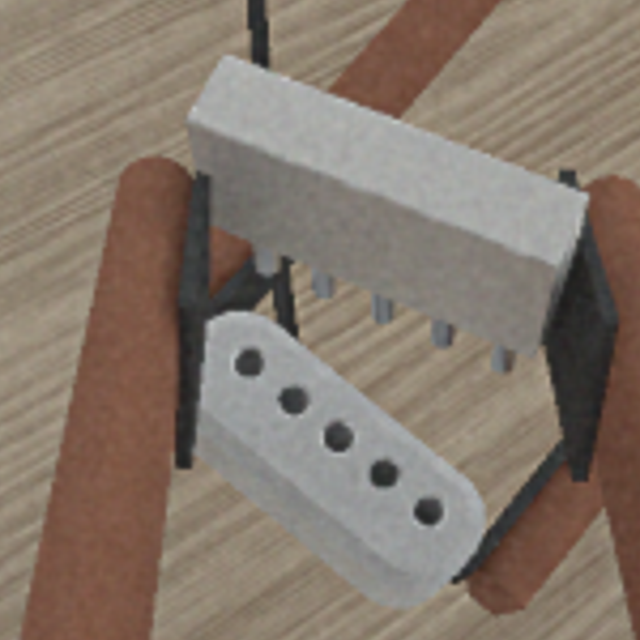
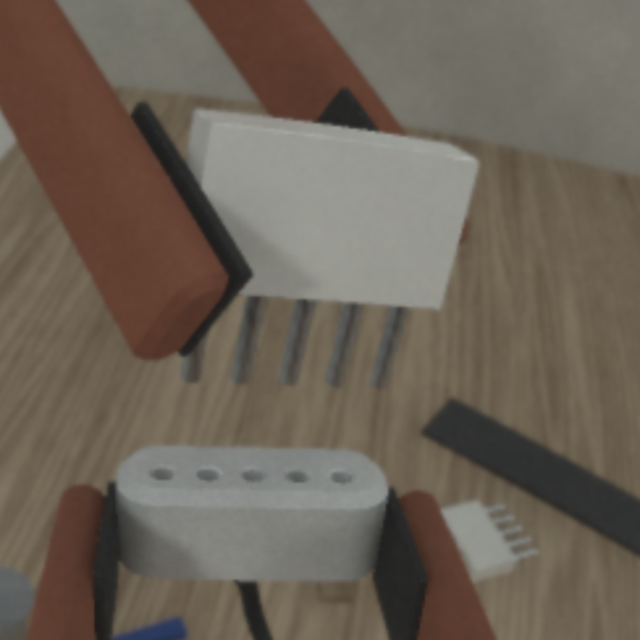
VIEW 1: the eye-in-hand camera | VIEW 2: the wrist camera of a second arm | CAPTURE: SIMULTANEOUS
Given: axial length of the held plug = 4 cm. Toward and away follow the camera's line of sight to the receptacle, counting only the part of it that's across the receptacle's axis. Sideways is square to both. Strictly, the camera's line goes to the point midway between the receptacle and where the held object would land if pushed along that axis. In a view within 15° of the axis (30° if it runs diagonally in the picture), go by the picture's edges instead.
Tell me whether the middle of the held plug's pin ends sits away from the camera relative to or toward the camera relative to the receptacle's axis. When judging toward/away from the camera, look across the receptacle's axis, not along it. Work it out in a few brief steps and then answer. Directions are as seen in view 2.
View 2: leading end at (287, 381), receptacle at (252, 473)
View 1: leading end at (383, 312), receptacle at (338, 436)
Let g be the gap along the axis, d the offset away from view 2's camera, and s the offset to the right in view 2
s ≈ 4.7 mm
In view 2 it looks 14.8 mm out along the axis: 0.84 g + 0.54 d - 0.01 s = 14.8
In view 1 it looks 16.3 mm out along the axis: 0.25 g - 0.87 d + 0.42 s = 16.3
Solving: g = 23.9 mm, d = -9.6 mm
Answer: Toward
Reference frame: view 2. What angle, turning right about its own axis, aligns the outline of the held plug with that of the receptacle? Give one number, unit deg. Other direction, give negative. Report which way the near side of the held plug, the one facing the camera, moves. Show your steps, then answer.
Across its leading end, its midline runs from (180, 377) to (386, 385)
Matched to the receptacle, that would run from (177, 365) to (394, 397)
So it's rolled about 14° right
Answer: -14
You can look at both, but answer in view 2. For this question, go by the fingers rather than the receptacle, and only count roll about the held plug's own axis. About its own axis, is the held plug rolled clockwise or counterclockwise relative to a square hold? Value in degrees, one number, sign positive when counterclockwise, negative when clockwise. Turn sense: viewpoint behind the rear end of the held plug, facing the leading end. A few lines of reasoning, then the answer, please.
Across its leading end, its midline runs from (180, 377) to (386, 385)
Square in the fingers, that would run from (201, 400) to (361, 364)
So it's rolled about 24° clockwise
Answer: -24
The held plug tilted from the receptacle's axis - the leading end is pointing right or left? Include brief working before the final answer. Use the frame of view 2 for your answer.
Leading end at (287, 381)
30 mm back along its center line: (328, 198)
If it were straight, that would be at (300, 196)
The difference has a component of 28.5 px right
At about 6.95 px/mm, that's 28.5 / 6.95 = 4.1 mm
Its rear end leans asin(4.1 / 30) = 8° that way, so its leading end points left
Answer: Left
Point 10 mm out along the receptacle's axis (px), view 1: (345, 418)
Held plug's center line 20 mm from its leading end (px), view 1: (384, 242)
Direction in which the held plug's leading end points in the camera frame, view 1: [0.09, 0.50, 0.86]
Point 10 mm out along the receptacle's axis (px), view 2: (256, 424)
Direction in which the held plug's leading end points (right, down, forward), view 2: [-0.13, 0.82, 0.55]
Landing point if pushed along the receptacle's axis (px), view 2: (277, 506)
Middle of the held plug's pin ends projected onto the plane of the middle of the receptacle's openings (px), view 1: (363, 366)
